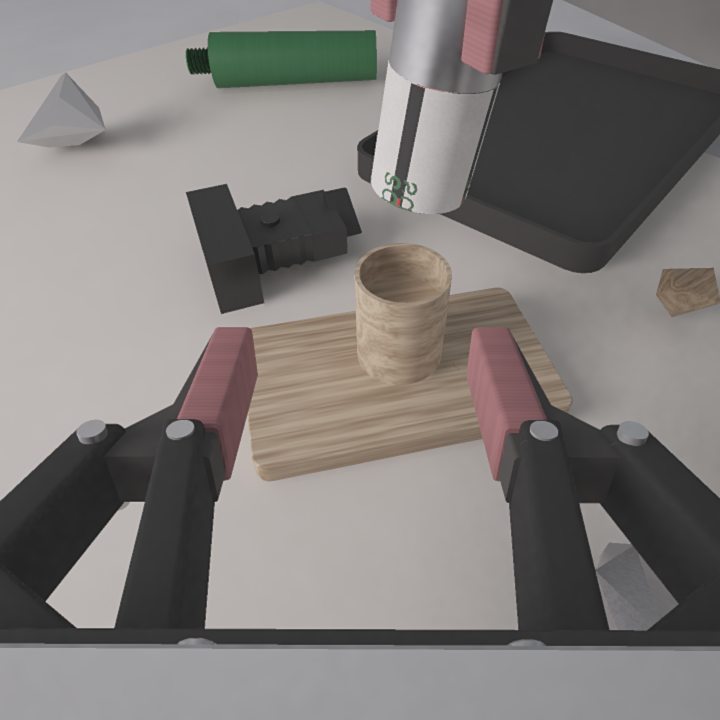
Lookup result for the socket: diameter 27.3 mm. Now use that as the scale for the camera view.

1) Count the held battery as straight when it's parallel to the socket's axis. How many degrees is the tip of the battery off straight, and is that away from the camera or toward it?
2°, toward the camera
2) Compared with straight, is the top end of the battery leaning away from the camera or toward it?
Away
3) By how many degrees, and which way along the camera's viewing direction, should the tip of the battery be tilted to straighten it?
2° away from the camera
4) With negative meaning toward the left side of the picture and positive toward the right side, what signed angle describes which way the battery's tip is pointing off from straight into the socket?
-8°
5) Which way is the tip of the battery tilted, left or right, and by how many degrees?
Left, 8 degrees
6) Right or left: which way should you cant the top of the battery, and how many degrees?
Left, 8 degrees
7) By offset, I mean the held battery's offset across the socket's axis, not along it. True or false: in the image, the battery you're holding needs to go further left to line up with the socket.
True
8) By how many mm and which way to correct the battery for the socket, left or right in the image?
3.0 mm left
